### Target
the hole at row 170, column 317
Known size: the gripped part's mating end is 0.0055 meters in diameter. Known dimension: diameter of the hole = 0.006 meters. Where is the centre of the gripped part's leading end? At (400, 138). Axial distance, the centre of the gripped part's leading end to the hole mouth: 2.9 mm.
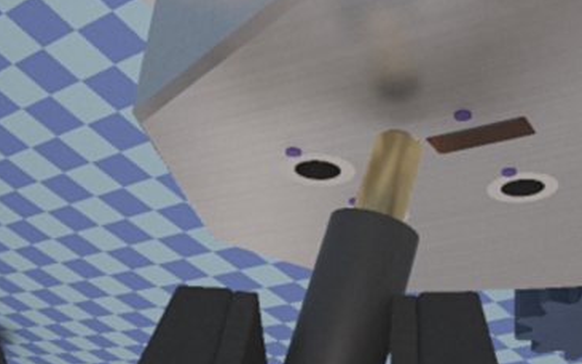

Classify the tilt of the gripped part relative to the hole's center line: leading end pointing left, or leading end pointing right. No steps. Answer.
Right
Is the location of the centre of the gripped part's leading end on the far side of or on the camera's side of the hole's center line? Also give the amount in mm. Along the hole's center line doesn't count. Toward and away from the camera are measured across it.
14.8 mm to the camera's side
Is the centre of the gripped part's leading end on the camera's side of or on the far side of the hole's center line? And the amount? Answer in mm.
14.8 mm to the camera's side
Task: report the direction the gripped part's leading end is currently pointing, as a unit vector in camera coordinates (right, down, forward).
[0.24, -0.78, 0.57]
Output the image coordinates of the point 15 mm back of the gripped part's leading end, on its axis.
(364, 263)
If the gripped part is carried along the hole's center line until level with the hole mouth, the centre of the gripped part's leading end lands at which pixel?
(400, 115)
